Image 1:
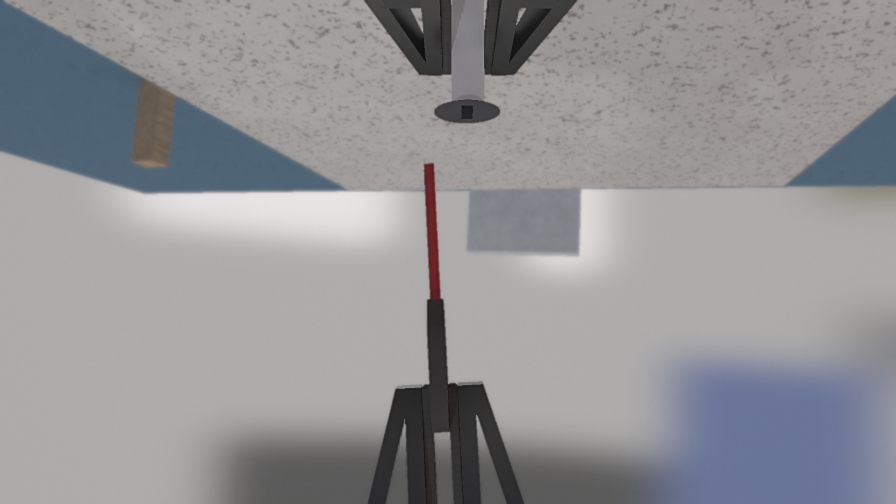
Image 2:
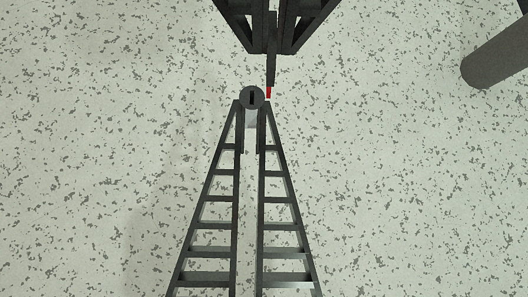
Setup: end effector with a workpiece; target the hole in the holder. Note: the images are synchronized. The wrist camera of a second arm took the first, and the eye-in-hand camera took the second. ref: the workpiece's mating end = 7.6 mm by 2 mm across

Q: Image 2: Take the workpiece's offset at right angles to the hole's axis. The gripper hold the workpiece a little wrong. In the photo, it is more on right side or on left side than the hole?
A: Right side
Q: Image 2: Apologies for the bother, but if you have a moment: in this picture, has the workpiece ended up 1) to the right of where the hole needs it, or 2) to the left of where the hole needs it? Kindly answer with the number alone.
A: 1
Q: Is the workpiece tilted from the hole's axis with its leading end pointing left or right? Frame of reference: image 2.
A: right
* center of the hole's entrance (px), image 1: (467, 112)
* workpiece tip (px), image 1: (429, 164)
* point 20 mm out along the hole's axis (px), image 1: (467, 208)
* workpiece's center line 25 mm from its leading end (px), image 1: (435, 290)
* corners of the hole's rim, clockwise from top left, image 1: (461, 105), (473, 105), (472, 118), (461, 118)
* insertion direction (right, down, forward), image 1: [0.00, -1.00, 0.10]
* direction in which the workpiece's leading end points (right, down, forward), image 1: [-0.05, -1.00, 0.08]
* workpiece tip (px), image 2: (268, 93)
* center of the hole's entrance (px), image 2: (252, 97)
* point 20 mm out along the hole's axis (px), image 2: (253, 80)
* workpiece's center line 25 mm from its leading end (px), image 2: (269, 68)
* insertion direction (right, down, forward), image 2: [-0.07, 0.23, 0.97]
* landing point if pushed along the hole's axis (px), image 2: (266, 102)
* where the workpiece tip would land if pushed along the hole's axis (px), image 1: (429, 107)
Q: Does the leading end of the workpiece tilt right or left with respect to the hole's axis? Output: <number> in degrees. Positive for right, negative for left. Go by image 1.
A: -3.0
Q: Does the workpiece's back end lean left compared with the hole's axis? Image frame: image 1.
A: no
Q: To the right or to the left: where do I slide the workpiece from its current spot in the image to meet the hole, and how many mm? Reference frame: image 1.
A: To the right, 7.6 mm
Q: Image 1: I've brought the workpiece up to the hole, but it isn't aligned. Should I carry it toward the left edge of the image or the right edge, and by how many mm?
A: The right edge, 7.6 mm
